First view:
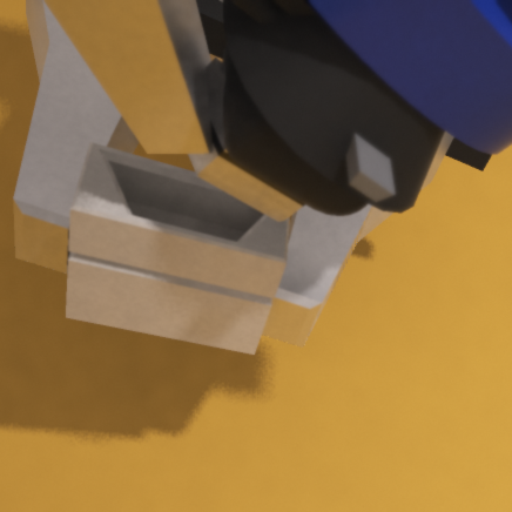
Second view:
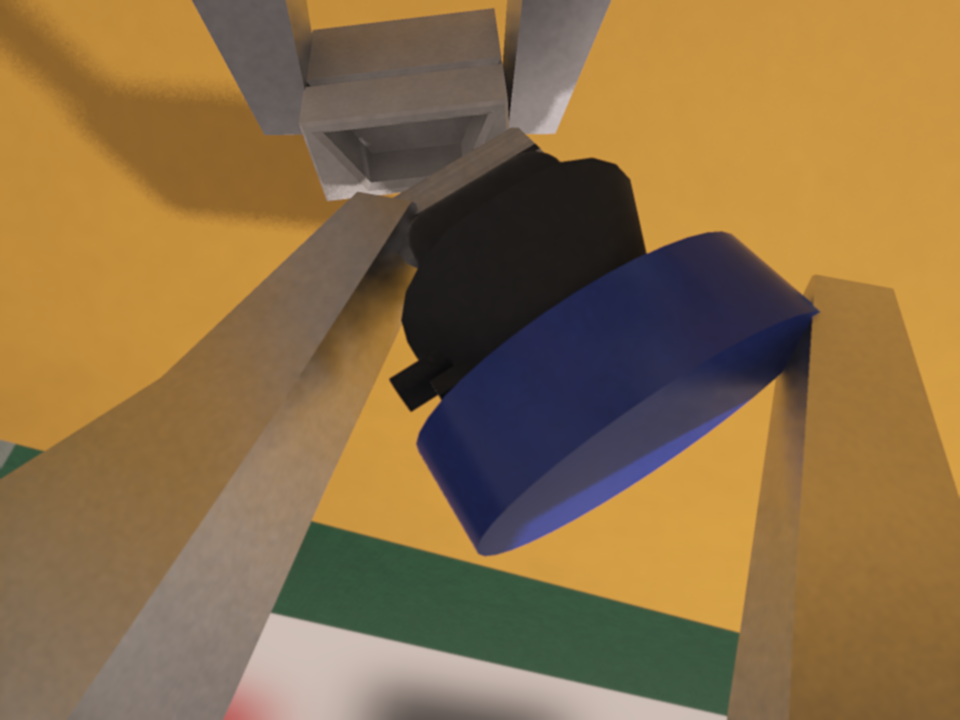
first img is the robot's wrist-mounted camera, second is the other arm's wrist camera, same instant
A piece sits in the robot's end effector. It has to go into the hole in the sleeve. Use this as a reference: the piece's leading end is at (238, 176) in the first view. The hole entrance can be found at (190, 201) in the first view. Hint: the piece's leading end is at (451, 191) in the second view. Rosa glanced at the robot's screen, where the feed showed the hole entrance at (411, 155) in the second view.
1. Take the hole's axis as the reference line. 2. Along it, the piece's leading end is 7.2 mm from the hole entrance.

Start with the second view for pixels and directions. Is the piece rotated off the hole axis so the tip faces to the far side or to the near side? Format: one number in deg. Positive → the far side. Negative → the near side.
3
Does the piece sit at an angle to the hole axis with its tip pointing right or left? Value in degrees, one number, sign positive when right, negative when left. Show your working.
Tip at (451, 191)
30 mm back along its center line: (587, 353)
If it were straight, that would be at (462, 390)
The difference has a component of 127.3 px right
At about 9.6 px/mm, that's 127.3 / 9.6 = 13.3 mm
Its back end leans asin(13.3 / 30) = 26° that way, so its tip points left
So: -26
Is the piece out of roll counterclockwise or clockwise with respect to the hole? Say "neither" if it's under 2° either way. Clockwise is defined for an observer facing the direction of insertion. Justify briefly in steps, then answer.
Across its tip, its midline runs from (385, 230) to (515, 153)
Matched to the hole, that would run from (382, 222) to (516, 161)
So it's rolled about 8° counterclockwise
So: counterclockwise
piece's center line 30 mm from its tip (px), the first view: (405, 35)
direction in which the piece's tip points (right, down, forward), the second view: [-0.50, -0.70, 0.51]
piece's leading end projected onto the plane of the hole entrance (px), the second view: (449, 154)
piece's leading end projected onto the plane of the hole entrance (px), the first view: (228, 215)
